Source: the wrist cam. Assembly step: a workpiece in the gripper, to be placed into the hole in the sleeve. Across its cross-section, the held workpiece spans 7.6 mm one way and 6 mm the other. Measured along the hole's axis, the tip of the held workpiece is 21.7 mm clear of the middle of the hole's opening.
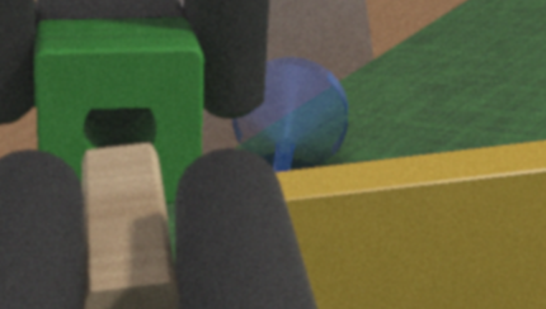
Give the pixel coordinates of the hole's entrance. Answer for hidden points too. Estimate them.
(120, 129)

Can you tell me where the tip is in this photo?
(120, 166)

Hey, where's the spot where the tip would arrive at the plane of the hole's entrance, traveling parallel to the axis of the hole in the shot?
(109, 97)

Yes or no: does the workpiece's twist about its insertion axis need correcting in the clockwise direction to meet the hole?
Yes

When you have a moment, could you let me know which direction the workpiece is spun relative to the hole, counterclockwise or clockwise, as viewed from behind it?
Counterclockwise

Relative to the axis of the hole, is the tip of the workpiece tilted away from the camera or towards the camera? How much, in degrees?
2° towards

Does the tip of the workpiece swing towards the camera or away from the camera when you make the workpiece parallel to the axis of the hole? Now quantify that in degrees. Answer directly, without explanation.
2° away

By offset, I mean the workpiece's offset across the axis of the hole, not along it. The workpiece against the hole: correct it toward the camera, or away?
away

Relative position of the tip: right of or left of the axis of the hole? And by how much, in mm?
0.6 mm left

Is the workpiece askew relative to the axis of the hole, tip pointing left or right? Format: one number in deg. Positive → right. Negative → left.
2
